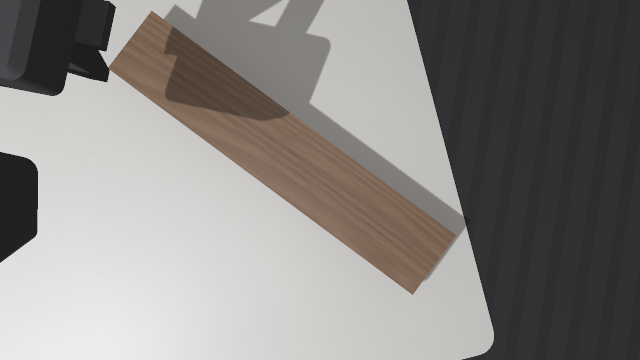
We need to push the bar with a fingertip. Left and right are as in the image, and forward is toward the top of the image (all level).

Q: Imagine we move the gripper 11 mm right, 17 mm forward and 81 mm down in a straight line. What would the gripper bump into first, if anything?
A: The bar
